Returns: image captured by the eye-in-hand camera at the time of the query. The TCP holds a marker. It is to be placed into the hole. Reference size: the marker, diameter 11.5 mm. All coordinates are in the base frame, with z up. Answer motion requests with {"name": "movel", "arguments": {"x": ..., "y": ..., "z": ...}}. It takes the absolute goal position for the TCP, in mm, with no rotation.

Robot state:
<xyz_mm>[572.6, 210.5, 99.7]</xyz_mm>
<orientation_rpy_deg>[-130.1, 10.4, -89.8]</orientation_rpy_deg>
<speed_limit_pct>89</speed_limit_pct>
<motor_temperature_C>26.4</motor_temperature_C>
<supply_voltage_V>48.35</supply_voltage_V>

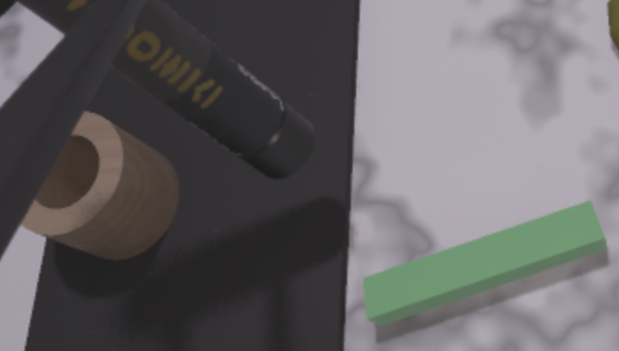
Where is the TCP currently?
[572.6, 210.5, 99.7]
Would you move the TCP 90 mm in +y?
{"name": "movel", "arguments": {"x": 572.6, "y": 300.5, "z": 99.7}}
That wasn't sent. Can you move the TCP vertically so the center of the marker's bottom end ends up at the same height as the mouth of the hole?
{"name": "movel", "arguments": {"x": 572.6, "y": 210.5, "z": 97.2}}
